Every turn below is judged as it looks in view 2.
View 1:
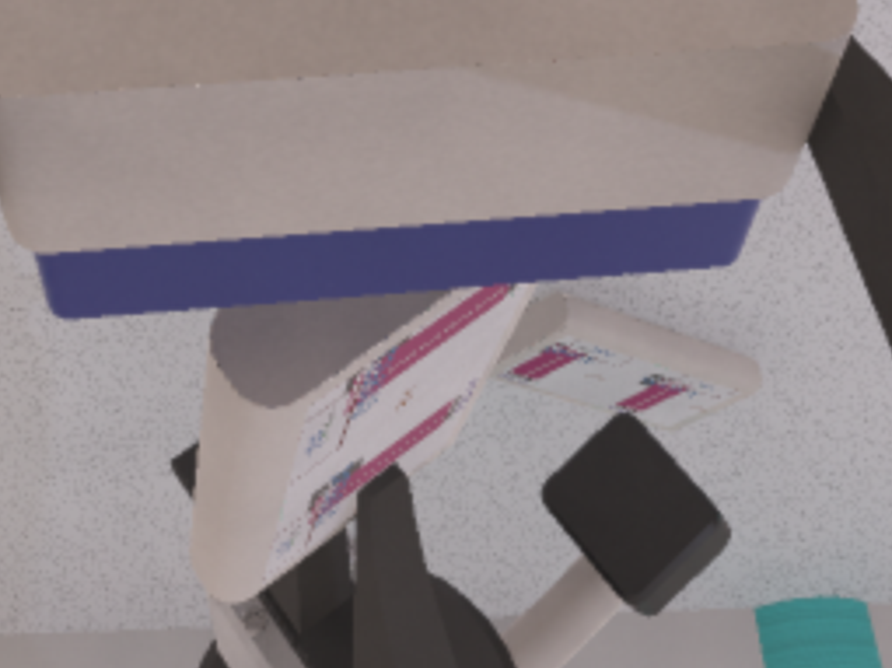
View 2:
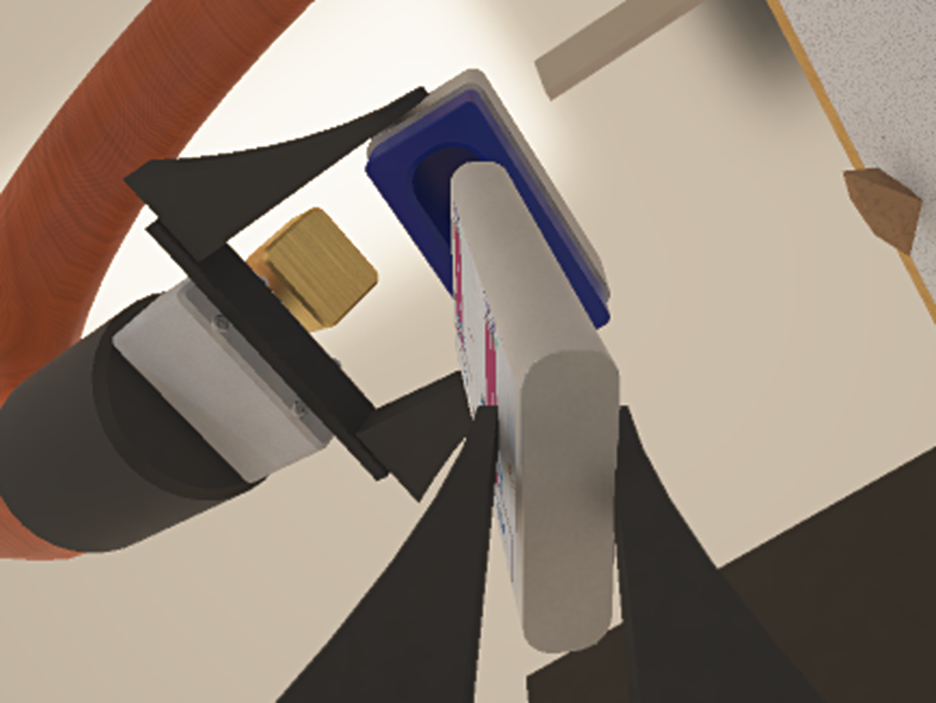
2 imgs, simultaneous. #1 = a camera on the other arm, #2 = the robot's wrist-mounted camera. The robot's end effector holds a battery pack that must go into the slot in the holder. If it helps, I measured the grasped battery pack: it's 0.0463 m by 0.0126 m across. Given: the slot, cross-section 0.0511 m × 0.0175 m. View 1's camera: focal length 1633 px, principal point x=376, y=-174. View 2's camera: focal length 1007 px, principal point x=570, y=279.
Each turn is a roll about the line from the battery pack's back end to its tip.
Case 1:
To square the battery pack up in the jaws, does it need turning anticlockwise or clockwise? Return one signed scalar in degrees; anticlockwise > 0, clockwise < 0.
0
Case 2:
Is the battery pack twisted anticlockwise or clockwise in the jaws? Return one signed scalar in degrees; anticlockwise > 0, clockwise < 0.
0
